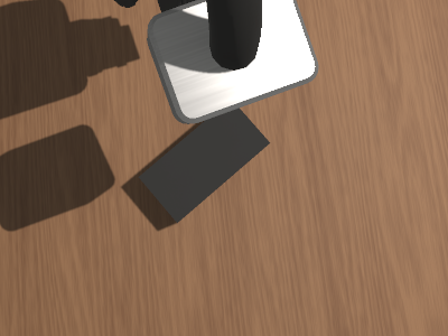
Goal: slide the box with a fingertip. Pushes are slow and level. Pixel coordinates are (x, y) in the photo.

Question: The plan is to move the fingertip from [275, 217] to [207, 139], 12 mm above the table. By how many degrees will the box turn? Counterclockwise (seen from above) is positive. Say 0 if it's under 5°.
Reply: 43
